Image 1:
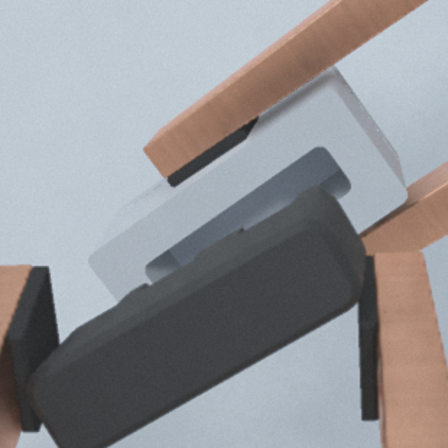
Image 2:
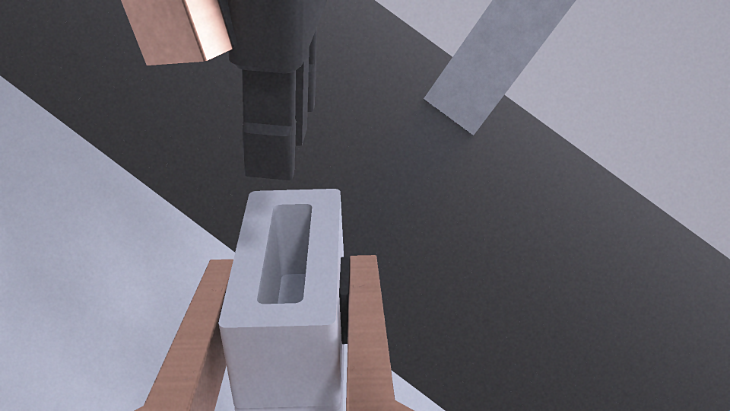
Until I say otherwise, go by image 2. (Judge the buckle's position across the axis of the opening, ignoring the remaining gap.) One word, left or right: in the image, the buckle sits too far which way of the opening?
right
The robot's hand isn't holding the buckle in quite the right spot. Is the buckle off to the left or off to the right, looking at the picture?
It's off to the right.
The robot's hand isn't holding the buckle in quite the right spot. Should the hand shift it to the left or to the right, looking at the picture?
It should shift it to the left.
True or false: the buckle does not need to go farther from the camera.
False
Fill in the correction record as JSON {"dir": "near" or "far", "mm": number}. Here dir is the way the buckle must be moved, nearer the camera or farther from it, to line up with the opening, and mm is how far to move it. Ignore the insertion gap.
{"dir": "far", "mm": 1.5}
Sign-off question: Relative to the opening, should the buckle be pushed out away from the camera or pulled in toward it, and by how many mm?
Out away from the camera, 1.5 mm
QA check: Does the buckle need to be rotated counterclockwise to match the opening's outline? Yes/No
Yes
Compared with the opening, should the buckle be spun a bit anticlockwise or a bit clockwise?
anticlockwise
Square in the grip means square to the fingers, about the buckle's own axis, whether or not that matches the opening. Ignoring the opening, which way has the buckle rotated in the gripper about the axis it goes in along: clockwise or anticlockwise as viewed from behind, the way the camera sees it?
anticlockwise
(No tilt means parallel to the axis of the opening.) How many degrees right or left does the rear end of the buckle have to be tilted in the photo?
5° left.
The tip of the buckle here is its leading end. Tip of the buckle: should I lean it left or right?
Right.
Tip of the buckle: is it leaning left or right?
Left.
